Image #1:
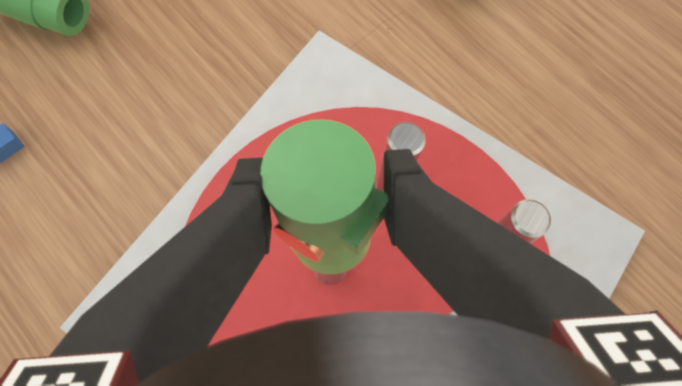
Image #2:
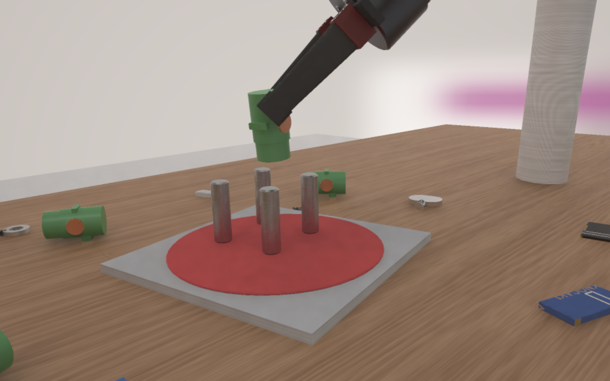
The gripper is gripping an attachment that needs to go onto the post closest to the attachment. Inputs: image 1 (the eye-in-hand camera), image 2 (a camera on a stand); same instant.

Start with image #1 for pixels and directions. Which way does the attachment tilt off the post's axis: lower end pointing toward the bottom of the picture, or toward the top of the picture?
down
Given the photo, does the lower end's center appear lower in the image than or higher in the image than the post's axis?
lower
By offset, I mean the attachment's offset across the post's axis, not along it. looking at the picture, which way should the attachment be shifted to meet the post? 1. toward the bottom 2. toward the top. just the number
2
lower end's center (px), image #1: [331, 236]
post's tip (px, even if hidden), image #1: [330, 240]
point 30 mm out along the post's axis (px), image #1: [331, 219]
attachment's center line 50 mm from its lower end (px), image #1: [319, 178]
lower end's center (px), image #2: [273, 158]
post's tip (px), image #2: [269, 188]
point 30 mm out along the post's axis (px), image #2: [267, 153]
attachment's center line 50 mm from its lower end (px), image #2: [267, 98]
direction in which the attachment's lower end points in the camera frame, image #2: [0.09, 0.95, 0.31]
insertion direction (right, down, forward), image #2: [0.02, 0.97, 0.24]
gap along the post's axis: 26.1 mm
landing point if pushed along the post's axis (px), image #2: [275, 187]
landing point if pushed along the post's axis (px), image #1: [331, 252]
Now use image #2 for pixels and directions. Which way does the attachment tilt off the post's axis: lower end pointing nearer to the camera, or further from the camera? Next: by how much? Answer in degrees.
further, 4°
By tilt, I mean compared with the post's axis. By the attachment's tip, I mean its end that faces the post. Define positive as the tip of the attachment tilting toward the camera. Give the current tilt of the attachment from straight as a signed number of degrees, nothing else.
-4
